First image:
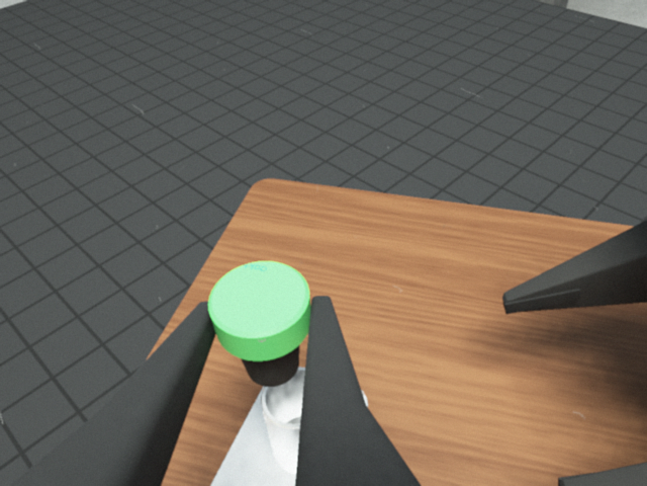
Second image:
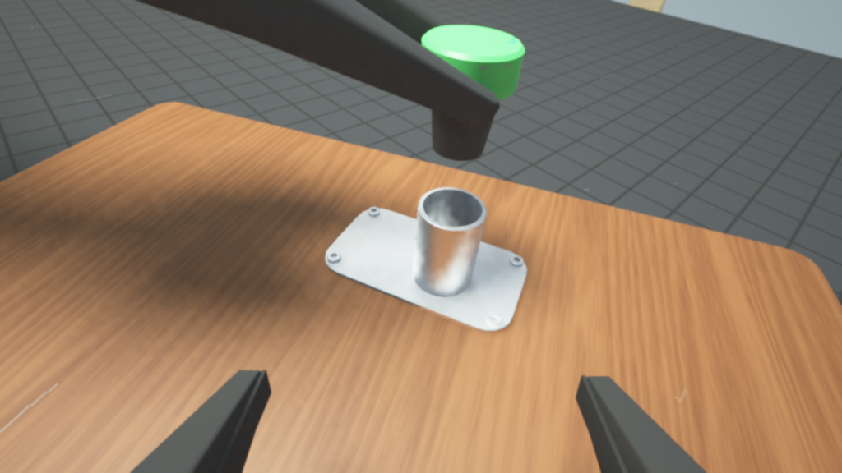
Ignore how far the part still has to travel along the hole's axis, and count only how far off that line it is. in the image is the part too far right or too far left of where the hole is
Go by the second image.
too far left

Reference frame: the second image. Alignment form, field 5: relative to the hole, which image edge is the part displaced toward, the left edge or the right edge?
Left edge

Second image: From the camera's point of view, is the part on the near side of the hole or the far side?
The far side.

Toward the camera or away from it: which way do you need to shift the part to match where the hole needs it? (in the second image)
Toward

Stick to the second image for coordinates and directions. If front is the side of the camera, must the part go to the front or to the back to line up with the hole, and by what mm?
To the front, 5 mm.
